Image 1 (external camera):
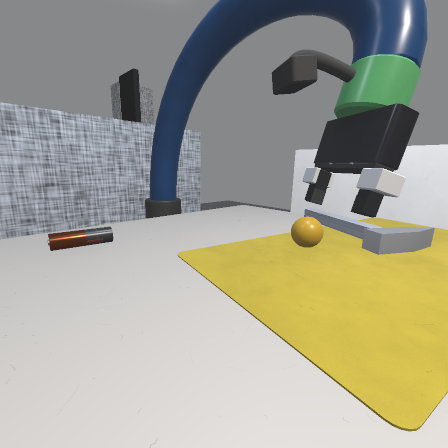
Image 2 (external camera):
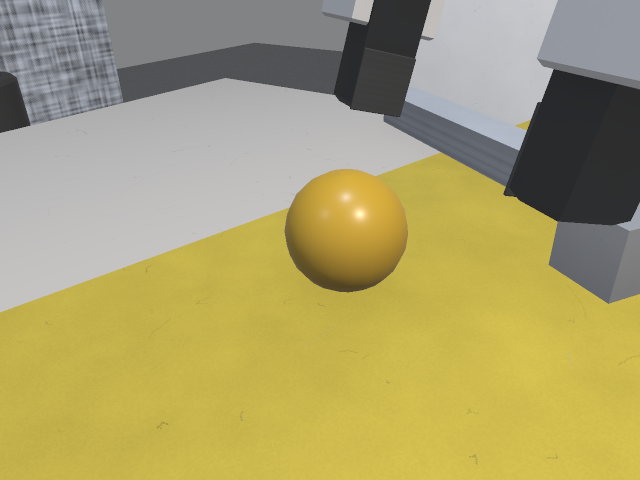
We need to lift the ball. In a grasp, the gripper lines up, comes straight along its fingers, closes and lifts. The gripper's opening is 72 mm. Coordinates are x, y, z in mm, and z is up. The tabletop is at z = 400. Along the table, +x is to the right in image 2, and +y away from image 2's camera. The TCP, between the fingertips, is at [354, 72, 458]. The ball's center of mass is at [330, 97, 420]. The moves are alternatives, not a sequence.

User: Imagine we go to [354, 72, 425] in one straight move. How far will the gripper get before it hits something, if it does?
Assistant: About 21 mm

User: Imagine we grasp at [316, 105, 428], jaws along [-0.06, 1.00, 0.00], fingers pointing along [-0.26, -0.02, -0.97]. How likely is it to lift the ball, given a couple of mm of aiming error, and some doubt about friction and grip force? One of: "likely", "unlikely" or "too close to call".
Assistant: too close to call

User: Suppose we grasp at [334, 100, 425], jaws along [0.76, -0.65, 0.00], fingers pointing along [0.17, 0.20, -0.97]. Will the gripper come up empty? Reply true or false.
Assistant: false

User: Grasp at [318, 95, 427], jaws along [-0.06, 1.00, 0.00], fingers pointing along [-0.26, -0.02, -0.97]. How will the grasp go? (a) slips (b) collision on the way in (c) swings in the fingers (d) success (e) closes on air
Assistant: d

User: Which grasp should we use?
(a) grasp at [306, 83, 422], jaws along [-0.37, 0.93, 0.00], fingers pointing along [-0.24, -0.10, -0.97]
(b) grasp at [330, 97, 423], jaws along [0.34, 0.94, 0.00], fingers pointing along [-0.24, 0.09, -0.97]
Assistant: (b)

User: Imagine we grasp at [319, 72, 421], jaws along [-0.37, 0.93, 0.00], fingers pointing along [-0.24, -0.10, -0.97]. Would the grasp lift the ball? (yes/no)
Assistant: no
